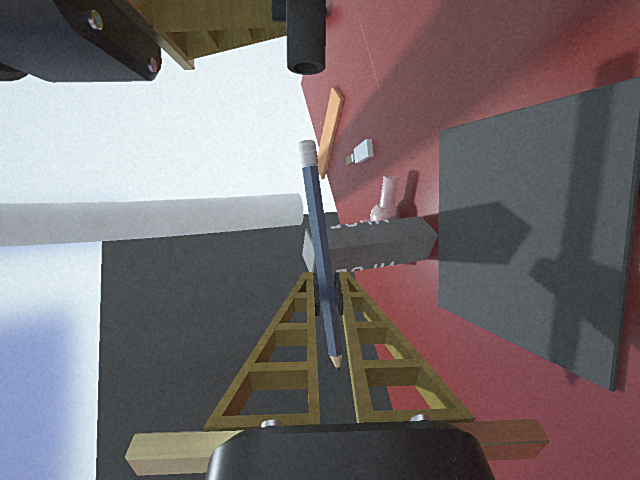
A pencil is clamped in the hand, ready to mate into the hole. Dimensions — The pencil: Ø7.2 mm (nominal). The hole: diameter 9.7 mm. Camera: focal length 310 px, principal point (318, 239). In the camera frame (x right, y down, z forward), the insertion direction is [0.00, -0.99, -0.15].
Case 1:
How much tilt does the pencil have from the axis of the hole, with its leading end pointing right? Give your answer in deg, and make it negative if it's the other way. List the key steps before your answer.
Leading end at (306, 140)
50 mm back along its center line: (323, 263)
If it were straight, that would be at (306, 265)
The difference has a component of 16.6 px right
At about 2.4 px/mm, that's 16.6 / 2.4 = 6.9 mm
Its rear end leans asin(6.9 / 50) = 8° that way, so its leading end points left
Final answer: -8
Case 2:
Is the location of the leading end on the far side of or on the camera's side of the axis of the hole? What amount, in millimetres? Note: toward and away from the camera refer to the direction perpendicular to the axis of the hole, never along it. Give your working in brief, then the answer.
Leading end at (306, 140), hole at (306, 68)
Gap along the axis ≈ 24.8 mm
Pushed straight in, it lands at (305, 72)
Its miss has a component of 4.6 px away from the camera
Scale that way ≈ 1.03 px/mm
Offset = 4.6 / 1.03 = 4.5 mm
Final answer: far side, 4.5 mm
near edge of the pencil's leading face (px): (306, 139)
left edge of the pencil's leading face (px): (299, 141)
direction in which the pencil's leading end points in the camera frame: [-0.14, -0.98, -0.17]
